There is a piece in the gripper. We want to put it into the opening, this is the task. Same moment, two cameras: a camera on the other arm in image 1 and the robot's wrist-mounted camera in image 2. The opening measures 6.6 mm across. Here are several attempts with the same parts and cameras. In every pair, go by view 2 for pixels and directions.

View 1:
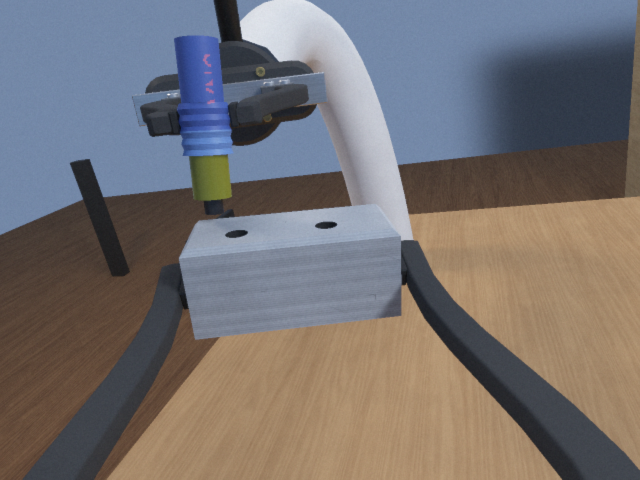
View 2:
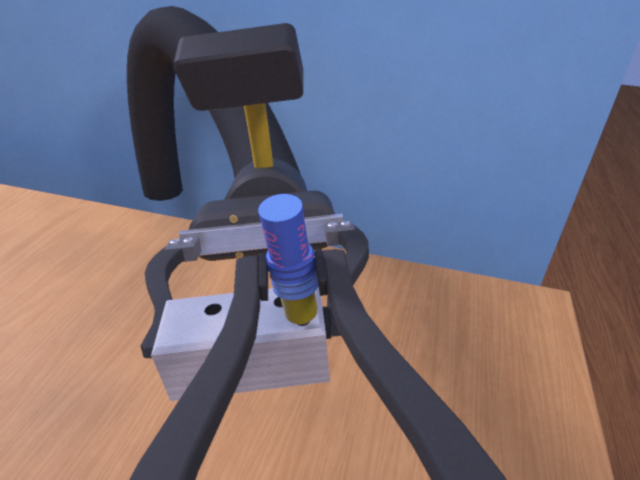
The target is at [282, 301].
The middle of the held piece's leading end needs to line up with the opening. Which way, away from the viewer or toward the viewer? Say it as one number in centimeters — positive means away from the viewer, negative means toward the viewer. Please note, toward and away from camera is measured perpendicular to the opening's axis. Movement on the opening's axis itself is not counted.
1.43
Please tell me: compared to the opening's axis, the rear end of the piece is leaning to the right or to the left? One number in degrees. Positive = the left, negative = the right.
3
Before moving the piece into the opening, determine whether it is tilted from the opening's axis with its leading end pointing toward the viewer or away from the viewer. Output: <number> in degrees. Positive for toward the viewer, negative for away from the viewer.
-7
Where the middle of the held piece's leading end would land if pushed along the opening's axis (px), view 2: [303, 325]
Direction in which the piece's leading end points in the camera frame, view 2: [0.09, 0.73, 0.68]

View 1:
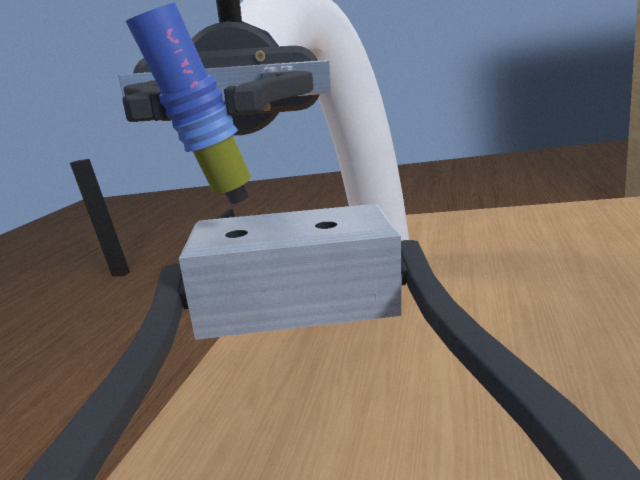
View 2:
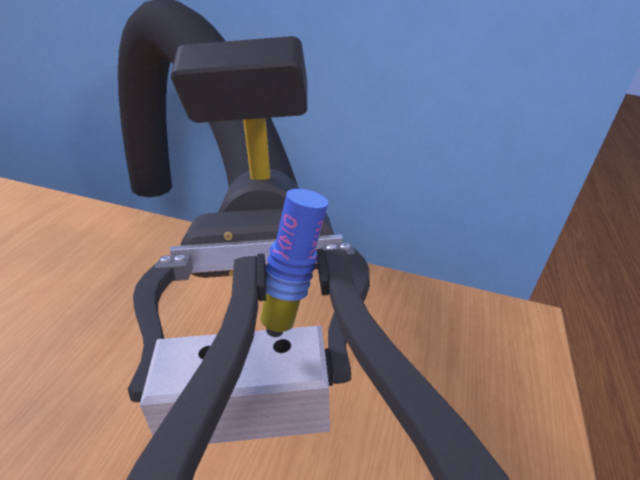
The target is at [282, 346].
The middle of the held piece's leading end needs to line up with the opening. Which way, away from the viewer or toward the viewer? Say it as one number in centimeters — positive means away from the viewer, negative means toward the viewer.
0.19
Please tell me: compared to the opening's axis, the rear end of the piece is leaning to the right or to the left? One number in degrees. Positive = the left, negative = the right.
-16
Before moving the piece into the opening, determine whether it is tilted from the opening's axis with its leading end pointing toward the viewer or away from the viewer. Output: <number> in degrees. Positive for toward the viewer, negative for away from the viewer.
5
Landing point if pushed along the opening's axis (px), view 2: [276, 351]
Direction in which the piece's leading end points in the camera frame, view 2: [-0.25, 0.85, 0.46]

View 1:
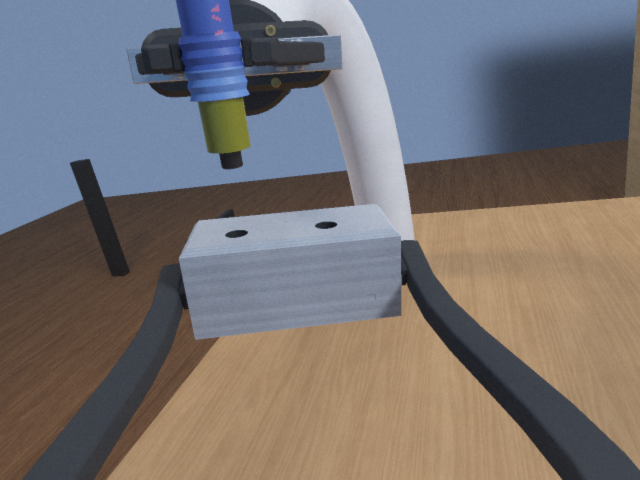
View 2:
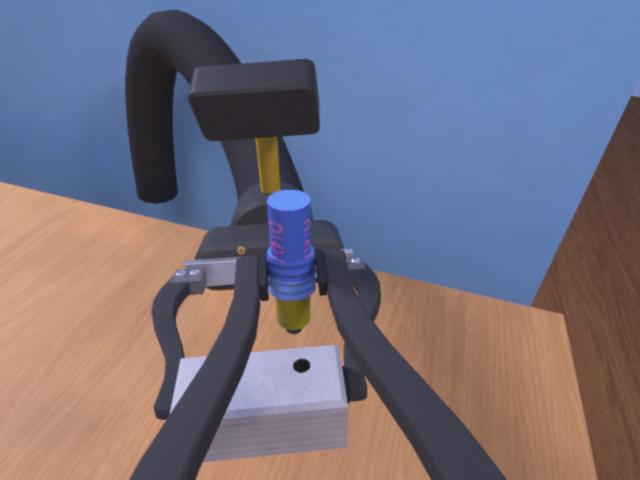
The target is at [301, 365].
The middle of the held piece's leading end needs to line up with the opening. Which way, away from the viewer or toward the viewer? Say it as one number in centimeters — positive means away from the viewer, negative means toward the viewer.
-0.03
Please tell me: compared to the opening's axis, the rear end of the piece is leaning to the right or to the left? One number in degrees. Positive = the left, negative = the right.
-2
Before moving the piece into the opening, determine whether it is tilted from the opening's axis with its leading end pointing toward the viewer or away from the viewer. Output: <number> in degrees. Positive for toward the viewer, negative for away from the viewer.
2
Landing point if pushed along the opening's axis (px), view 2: [297, 365]
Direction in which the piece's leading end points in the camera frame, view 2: [-0.01, 0.83, 0.56]

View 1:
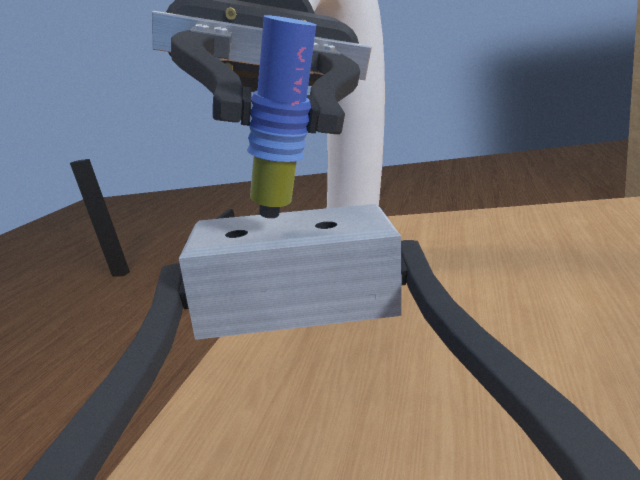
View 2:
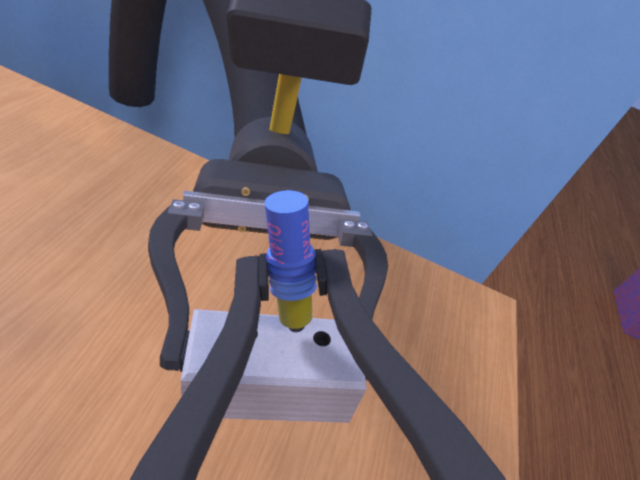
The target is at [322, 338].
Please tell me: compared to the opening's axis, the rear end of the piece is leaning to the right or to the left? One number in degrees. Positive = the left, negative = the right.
14
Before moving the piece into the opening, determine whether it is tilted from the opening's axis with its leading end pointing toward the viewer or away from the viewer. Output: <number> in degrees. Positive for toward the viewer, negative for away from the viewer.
5
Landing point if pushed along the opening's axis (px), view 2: [294, 335]
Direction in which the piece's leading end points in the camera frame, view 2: [0.02, 0.81, 0.59]
